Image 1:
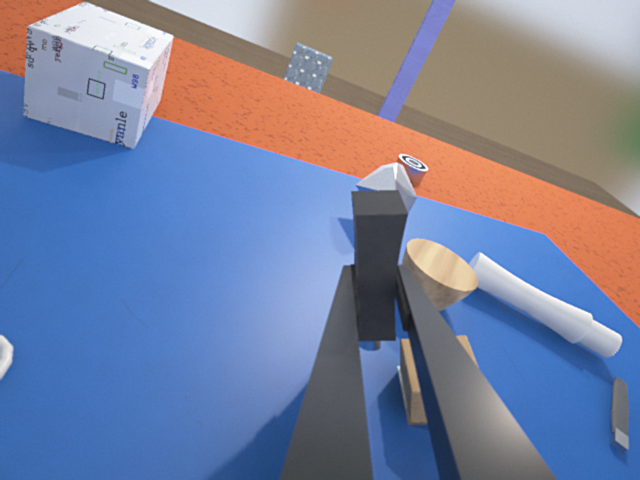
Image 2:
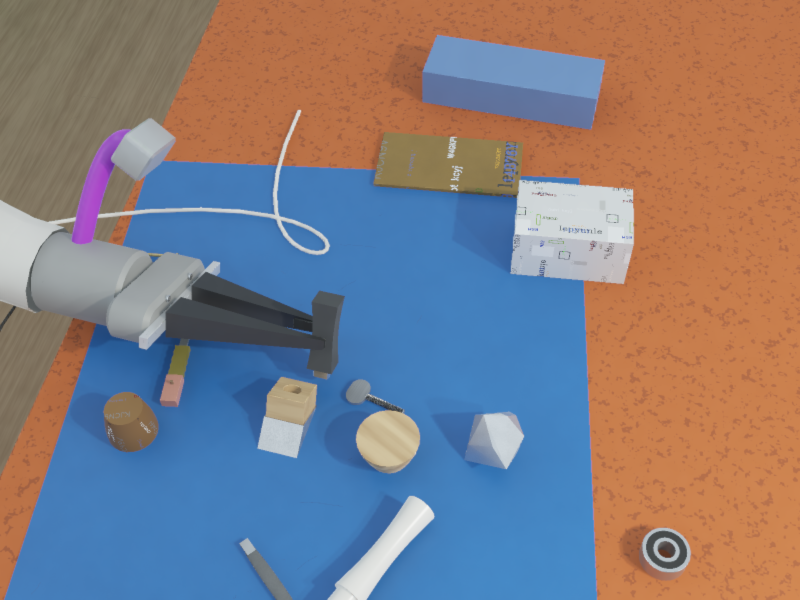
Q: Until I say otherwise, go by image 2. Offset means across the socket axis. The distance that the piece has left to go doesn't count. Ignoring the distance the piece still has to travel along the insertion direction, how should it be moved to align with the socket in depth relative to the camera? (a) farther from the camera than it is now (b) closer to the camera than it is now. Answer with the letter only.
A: b
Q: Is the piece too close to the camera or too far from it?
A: Too far
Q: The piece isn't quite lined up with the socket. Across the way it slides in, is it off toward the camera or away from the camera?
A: away
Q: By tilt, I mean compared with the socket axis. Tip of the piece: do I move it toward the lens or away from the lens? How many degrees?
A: Toward the lens, 4°
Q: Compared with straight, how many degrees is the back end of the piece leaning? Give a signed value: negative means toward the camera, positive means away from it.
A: -4°
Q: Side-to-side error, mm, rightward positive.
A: 19 mm
